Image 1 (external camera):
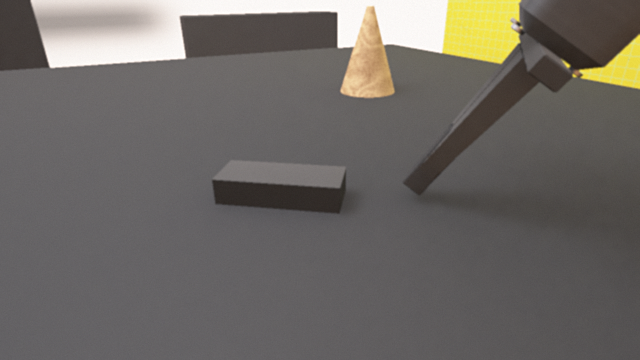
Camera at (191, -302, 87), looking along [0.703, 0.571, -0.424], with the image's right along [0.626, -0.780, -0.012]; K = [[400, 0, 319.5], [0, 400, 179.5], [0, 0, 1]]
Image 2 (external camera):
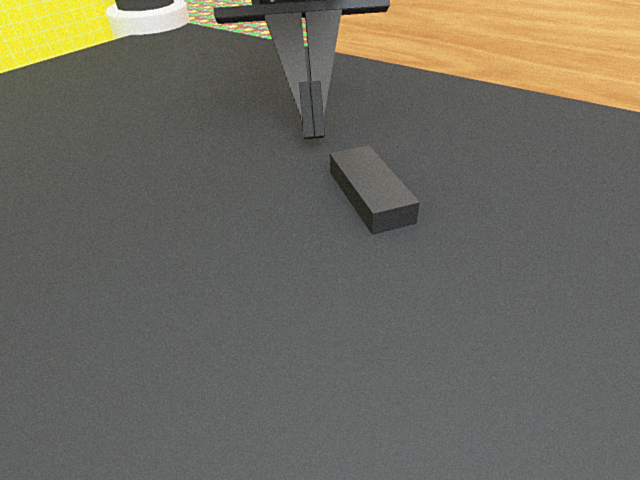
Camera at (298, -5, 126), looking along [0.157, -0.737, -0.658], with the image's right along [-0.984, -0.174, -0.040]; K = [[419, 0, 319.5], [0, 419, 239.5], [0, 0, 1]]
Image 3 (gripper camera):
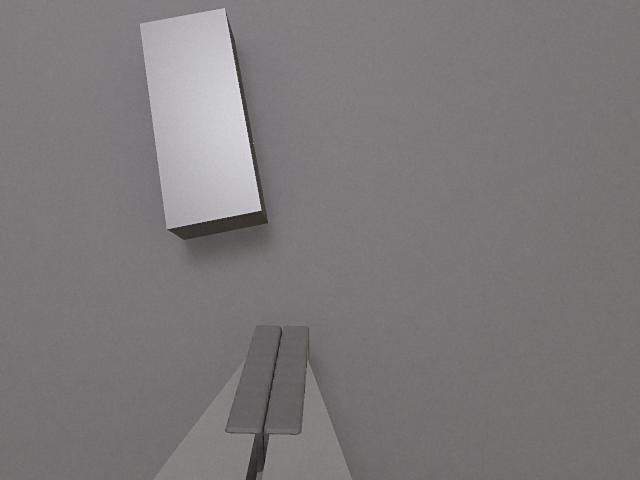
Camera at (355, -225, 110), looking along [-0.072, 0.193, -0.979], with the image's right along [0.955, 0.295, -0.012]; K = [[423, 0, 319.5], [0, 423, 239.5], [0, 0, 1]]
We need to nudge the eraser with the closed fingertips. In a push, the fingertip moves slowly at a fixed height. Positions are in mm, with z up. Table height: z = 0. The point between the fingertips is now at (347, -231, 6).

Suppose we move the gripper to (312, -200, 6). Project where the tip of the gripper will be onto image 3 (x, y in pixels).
(191, 183)

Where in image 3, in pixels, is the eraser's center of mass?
(204, 124)

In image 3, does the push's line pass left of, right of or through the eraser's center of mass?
Left of it

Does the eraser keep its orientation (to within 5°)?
No.
